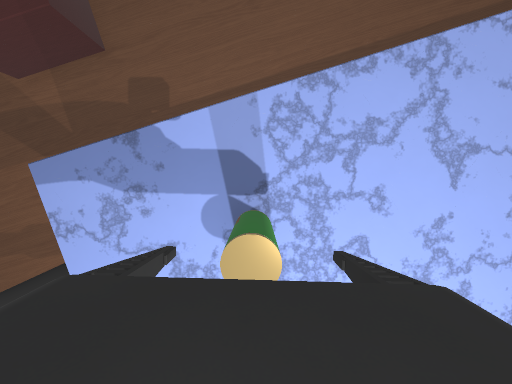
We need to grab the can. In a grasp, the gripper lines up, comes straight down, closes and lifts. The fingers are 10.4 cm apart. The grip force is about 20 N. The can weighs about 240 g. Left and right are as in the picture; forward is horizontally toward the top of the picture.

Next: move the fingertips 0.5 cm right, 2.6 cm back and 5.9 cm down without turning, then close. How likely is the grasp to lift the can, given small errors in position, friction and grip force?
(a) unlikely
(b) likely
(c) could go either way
b
